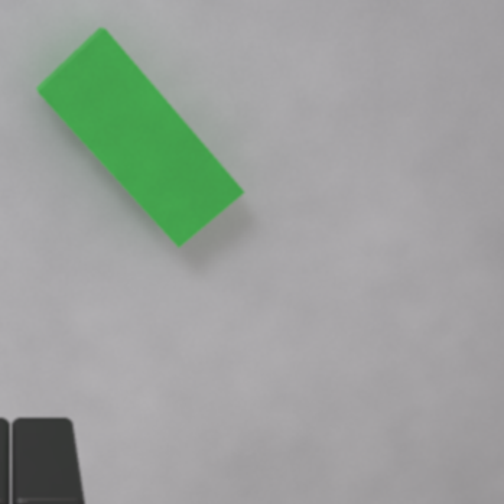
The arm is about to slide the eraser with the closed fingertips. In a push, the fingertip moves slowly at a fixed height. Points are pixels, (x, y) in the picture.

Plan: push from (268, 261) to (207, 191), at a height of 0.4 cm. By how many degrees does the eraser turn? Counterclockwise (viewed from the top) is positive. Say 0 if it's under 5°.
0
